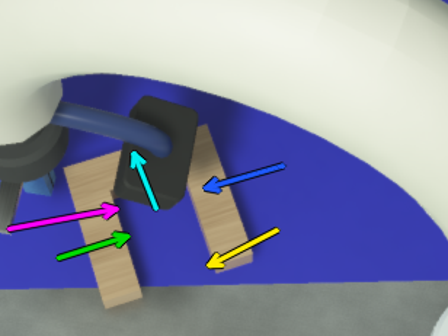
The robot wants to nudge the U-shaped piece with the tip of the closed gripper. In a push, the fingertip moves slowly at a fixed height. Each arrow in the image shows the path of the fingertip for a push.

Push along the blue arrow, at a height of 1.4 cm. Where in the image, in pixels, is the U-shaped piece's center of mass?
(153, 204)

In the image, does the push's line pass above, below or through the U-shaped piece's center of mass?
Through it

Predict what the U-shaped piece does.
It slides along with almost no turn.
